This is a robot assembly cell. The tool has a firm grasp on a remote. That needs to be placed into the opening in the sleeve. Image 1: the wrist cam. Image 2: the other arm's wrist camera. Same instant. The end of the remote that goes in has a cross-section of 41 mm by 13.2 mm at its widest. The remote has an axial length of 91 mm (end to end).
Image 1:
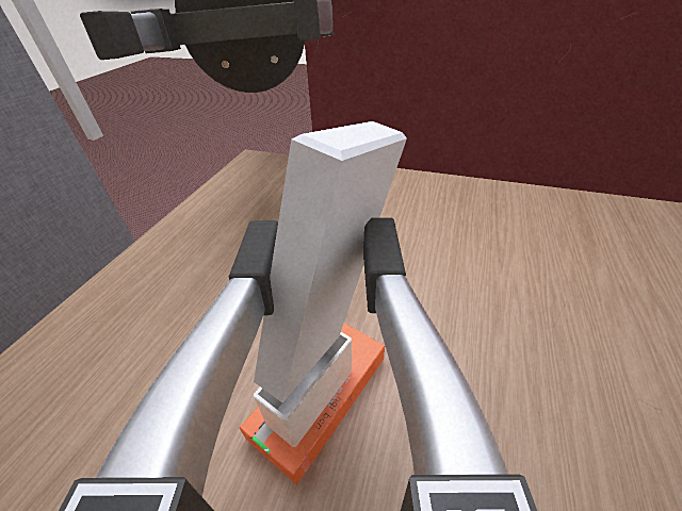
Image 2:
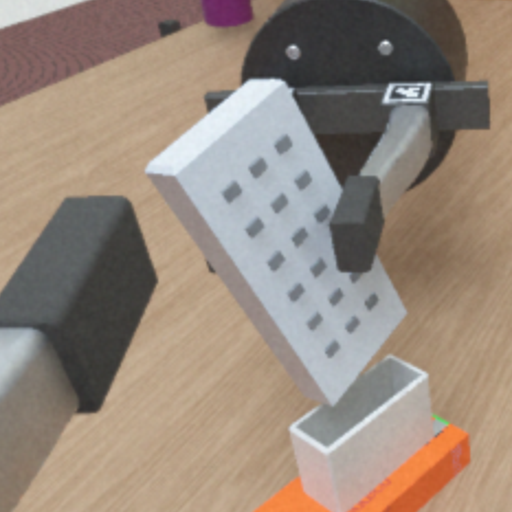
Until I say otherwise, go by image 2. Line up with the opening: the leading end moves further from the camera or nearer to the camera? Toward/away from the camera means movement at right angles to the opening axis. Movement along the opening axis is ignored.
Nearer
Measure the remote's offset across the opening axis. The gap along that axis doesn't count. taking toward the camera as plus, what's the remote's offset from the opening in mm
-5.1 mm
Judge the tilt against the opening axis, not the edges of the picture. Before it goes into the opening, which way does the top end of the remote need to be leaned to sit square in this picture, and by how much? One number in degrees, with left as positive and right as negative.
-17°
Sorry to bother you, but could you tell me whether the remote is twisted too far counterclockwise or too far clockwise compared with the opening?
Counterclockwise
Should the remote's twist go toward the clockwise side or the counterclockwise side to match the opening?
clockwise
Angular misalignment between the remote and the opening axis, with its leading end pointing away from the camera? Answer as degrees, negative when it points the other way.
4
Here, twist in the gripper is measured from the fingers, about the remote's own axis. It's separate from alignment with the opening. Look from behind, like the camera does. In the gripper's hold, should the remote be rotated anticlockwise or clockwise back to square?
It should be rotated anticlockwise by 30 degrees.
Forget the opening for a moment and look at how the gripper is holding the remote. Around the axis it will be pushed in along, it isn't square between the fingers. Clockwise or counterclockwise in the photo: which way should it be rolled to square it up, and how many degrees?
counterclockwise, 30 degrees
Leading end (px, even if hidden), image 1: [300, 358]
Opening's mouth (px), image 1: [305, 364]
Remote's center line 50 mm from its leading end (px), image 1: [326, 260]
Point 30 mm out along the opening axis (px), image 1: [297, 324]
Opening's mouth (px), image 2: [360, 399]
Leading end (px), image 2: [358, 356]
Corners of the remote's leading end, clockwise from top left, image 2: [380, 312], [403, 318], [334, 404], [312, 396]
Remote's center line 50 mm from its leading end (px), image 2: [288, 241]
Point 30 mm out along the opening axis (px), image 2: [348, 326]
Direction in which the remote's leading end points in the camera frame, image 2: [0.34, 0.73, 0.60]
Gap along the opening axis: 13.9 mm
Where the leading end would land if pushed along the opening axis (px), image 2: [364, 389]
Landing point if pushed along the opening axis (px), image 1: [304, 376]
